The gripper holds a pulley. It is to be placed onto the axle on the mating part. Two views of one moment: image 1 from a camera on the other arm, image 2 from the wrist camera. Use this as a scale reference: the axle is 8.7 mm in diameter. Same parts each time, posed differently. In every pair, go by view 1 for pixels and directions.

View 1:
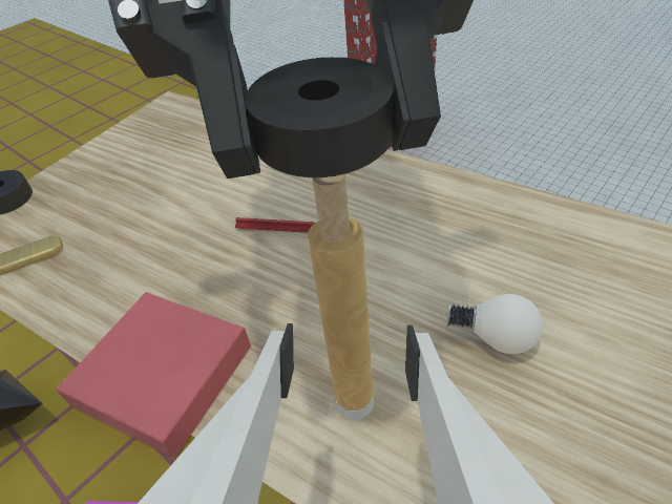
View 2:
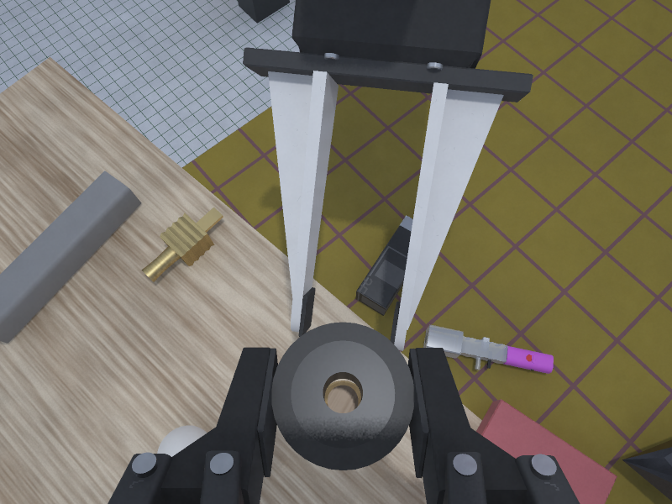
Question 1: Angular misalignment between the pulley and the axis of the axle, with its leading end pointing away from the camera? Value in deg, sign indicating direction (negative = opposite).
0
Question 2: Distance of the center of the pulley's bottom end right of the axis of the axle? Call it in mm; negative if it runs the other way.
0.0
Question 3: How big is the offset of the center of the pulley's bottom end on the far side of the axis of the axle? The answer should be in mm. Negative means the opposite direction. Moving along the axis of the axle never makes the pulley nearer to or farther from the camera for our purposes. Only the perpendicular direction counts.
0.0
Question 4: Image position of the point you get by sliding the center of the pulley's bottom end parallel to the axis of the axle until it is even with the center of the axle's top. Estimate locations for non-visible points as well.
[328, 175]
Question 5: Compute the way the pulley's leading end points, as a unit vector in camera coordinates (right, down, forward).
[0.08, 0.70, 0.71]

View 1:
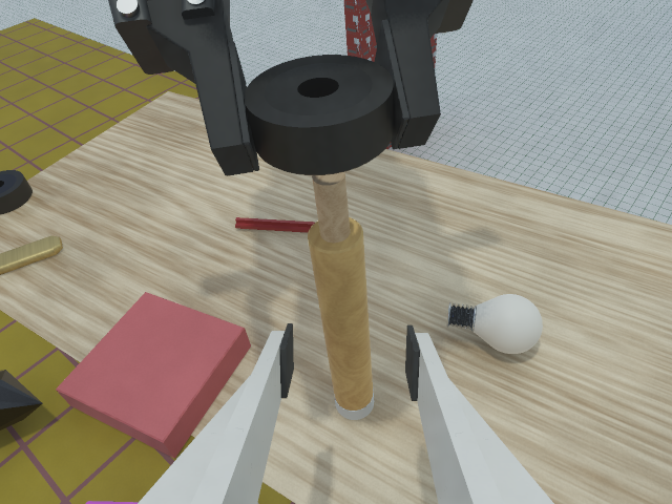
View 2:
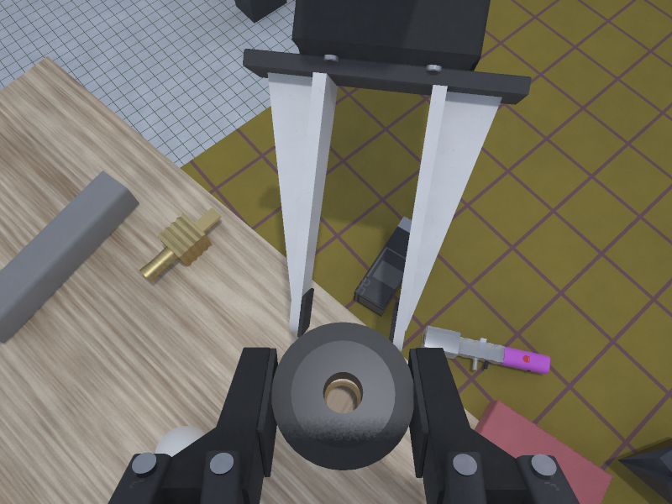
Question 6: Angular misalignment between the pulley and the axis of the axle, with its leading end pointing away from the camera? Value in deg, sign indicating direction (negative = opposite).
0
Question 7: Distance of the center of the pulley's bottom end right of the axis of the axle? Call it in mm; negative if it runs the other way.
-0.1
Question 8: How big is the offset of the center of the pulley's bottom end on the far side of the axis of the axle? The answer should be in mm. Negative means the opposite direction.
-0.1
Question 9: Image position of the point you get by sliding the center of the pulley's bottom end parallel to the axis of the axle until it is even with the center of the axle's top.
[328, 175]
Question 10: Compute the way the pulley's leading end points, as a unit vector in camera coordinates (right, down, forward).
[0.08, 0.70, 0.71]

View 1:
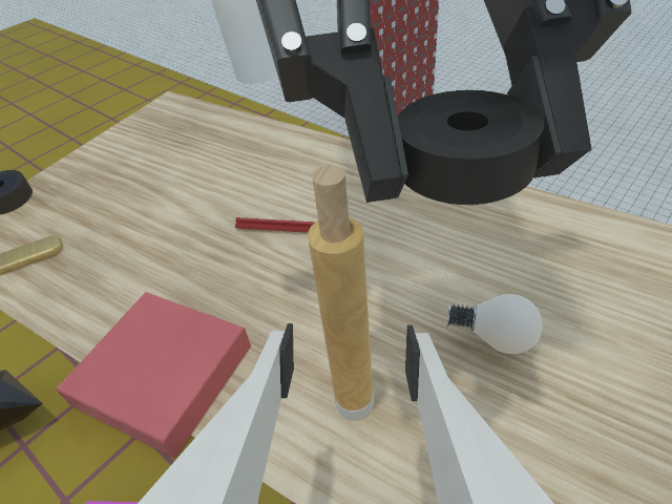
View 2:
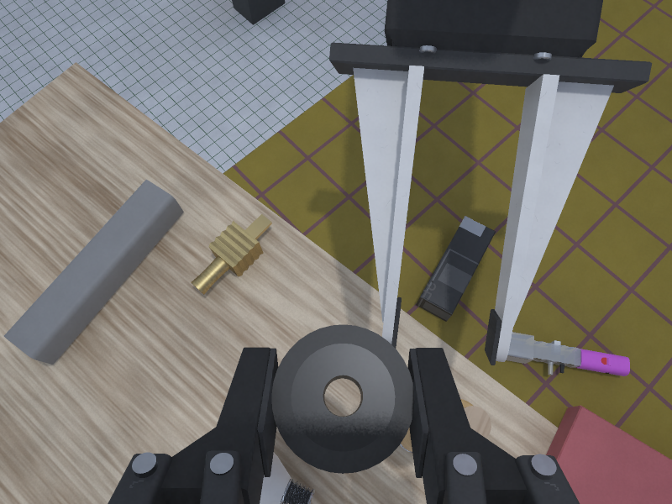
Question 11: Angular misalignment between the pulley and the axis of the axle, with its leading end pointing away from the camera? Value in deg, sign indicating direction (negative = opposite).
-3
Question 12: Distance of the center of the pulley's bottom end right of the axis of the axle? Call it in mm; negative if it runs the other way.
34.5
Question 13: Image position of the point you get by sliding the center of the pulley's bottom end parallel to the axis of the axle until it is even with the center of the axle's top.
[463, 170]
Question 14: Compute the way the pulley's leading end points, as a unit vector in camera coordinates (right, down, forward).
[0.10, 0.74, 0.66]

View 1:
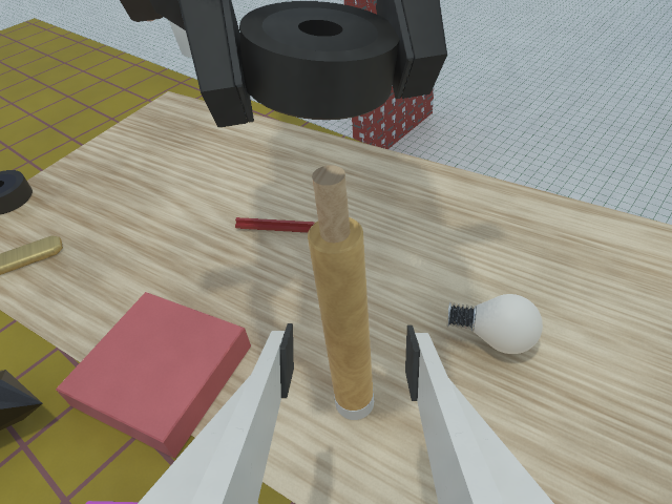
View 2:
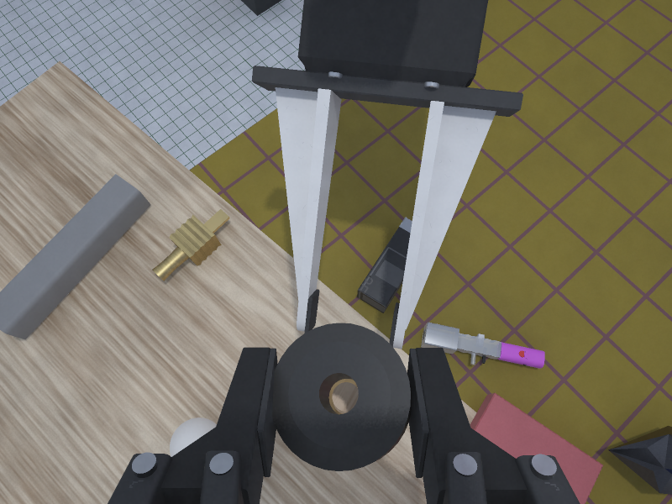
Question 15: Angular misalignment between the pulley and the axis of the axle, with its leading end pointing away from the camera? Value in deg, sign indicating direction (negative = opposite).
-1
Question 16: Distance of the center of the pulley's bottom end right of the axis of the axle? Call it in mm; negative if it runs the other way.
-0.1
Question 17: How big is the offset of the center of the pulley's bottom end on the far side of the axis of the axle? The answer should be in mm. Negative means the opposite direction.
1.8
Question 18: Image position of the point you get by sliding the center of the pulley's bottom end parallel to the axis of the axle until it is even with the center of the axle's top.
[327, 171]
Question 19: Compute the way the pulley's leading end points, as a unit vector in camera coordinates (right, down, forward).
[-0.08, 0.72, 0.69]

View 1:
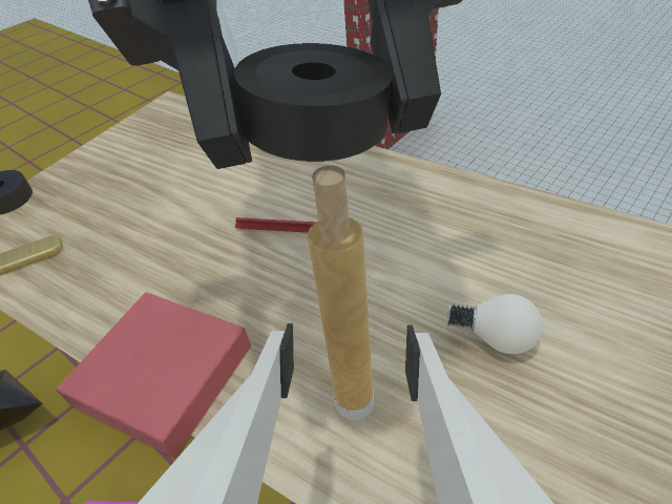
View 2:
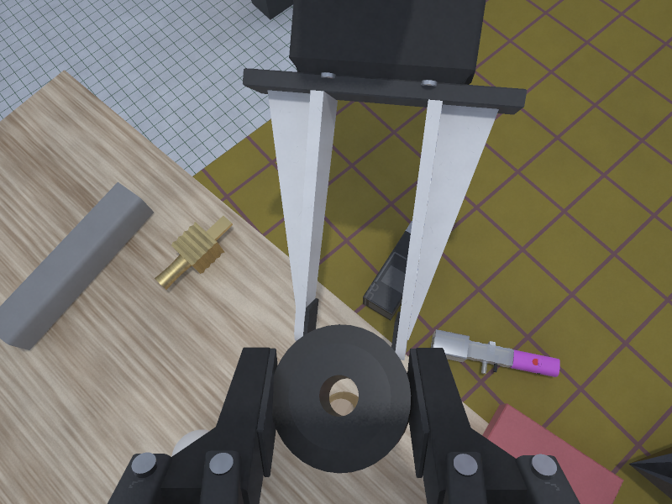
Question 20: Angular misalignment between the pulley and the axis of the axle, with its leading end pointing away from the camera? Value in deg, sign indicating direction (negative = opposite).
-3
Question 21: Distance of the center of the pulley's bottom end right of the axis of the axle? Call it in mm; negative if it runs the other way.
-2.1
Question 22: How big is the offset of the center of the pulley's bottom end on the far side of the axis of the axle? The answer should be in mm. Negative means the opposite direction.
-3.7
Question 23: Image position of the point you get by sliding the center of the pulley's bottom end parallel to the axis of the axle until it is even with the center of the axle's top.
[321, 184]
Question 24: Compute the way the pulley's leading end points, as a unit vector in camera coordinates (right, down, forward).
[-0.03, 0.75, 0.66]

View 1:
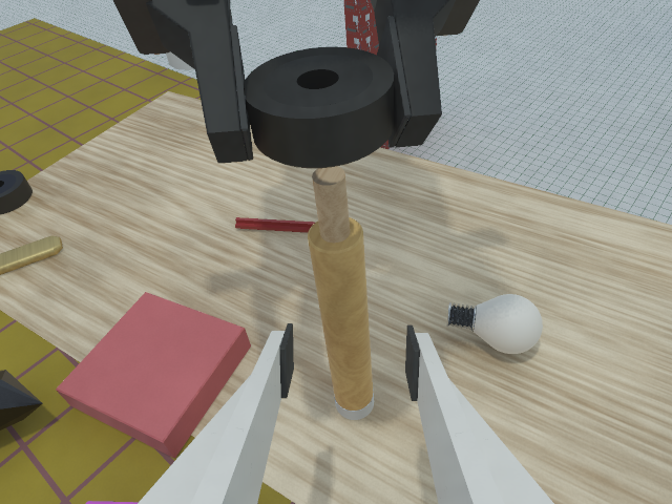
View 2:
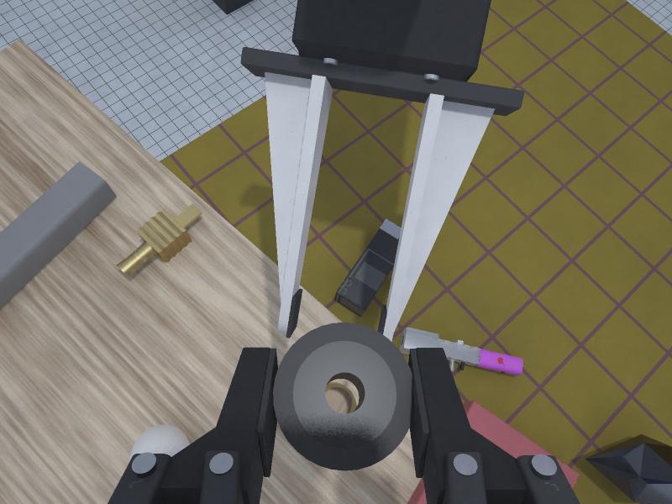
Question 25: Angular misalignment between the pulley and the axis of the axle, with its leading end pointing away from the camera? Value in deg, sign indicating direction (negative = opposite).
0
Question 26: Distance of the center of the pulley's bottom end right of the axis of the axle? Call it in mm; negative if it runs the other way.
0.0
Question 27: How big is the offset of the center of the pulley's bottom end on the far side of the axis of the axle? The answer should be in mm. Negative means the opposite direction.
-0.3
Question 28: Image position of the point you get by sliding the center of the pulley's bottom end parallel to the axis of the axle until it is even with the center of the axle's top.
[328, 175]
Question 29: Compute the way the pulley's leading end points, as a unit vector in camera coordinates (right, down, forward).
[0.08, 0.70, 0.71]
